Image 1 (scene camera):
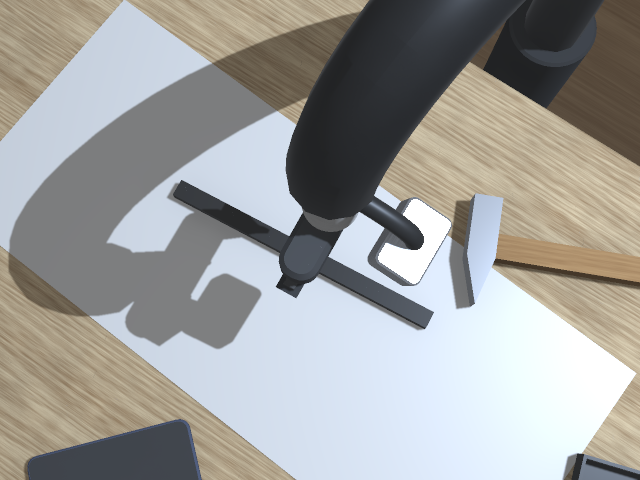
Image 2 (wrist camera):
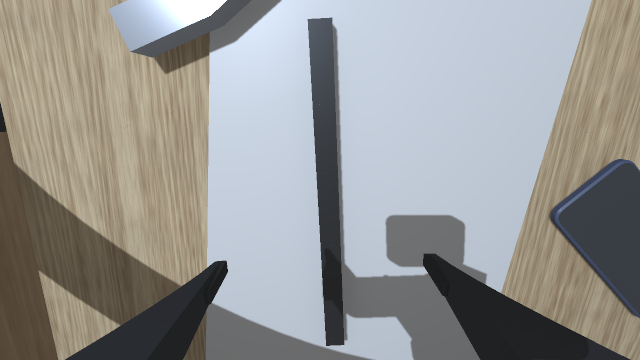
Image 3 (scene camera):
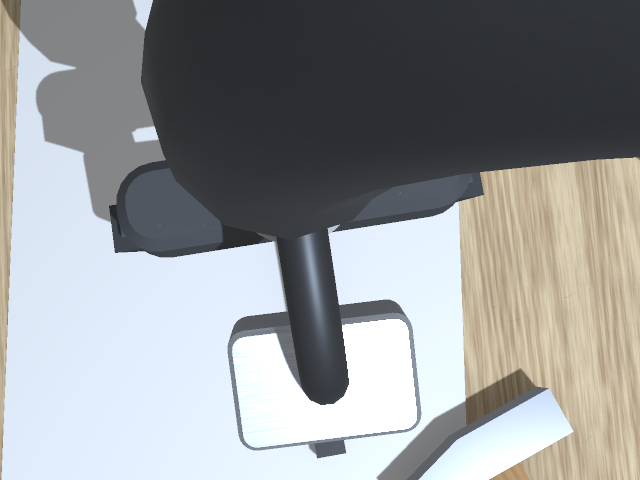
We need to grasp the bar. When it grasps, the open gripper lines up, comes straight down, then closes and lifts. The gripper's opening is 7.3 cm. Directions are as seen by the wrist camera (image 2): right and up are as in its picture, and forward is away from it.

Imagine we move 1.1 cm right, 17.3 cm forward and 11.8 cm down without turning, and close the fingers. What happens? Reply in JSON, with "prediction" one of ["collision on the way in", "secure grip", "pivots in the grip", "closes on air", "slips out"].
{"prediction": "secure grip"}

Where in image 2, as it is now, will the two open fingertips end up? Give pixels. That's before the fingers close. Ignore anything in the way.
(295, 335) and (370, 332)

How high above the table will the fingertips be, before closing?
0.6 cm

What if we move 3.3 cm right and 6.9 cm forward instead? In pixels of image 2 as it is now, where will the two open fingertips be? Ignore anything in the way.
(316, 232) and (436, 228)

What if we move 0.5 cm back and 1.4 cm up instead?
(223, 231) and (427, 224)

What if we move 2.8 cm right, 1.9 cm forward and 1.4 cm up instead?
(306, 221) and (473, 215)

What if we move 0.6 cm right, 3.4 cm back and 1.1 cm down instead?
(210, 347) and (491, 338)

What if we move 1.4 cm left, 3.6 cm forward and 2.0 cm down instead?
(222, 285) and (369, 280)

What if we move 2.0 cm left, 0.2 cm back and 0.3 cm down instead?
(172, 274) and (371, 267)

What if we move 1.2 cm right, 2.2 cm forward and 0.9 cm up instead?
(269, 232) and (431, 226)
